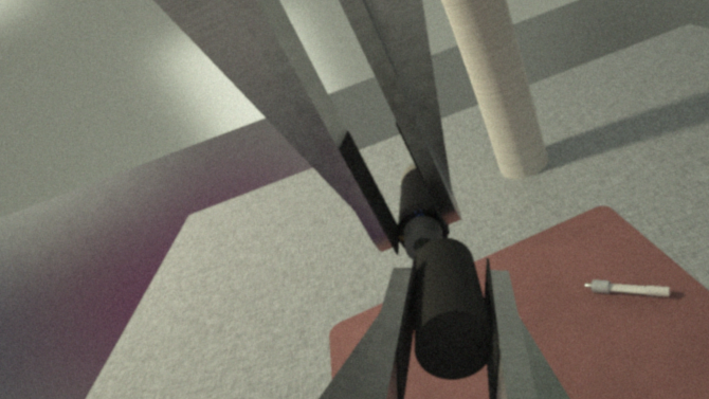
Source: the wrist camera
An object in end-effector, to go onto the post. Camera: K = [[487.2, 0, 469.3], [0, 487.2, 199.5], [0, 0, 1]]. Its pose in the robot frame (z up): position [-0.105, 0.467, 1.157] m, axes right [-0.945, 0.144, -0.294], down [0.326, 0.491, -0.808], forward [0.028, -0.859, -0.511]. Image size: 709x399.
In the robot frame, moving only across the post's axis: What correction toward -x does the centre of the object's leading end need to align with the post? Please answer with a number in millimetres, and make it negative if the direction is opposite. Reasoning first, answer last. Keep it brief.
Move to the right ≈ -5.2 mm, along [-0.96, 0.04, -0.28]
Move further from the camera ≈ -0.5 mm, along [0.28, 0.13, -0.95]
x: -5.2 × -0.96 + -0.5 × 0.28 = 4.9 mm
So: -4.9
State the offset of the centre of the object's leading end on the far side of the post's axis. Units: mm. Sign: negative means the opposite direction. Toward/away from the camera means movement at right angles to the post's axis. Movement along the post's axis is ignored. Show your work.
Leading end at [444, 264], post at [423, 255]
Gap along the axis ≈ 4.8 mm
Pushed straight on, it lands at [443, 255]
Its miss has a component of 1.8 px further from the camera
Scale that way ≈ 3.3 px/mm
Offset = 1.8 / 3.3 = 0.5 mm
So: 0.5
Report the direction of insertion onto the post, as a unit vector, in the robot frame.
[0.00, -0.99, -0.14]
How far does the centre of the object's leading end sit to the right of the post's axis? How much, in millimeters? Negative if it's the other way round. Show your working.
Leading end at [444, 264], post at [423, 255]
Gap along the axis ≈ 4.8 mm
Pushed straight on, it lands at [443, 255]
Its miss has a component of 19.3 px to the right
Scale that way ≈ 3.75 px/mm
Offset = 19.3 / 3.75 = 5.1 mm
So: 5.1
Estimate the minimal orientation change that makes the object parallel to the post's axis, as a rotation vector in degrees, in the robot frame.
[-3, 0, -1]
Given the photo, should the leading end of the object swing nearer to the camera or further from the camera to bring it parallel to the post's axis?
Nearer
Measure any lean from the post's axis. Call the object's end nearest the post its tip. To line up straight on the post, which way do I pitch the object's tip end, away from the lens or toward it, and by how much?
Toward the lens, 4°
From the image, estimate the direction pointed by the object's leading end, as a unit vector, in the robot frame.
[0.02, -0.98, -0.20]
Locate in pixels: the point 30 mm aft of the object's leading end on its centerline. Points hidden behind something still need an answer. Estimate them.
[452, 330]
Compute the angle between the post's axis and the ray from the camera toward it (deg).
28°
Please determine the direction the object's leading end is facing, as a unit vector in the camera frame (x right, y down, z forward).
[-0.11, -0.32, 0.94]
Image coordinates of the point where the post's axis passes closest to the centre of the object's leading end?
[424, 264]
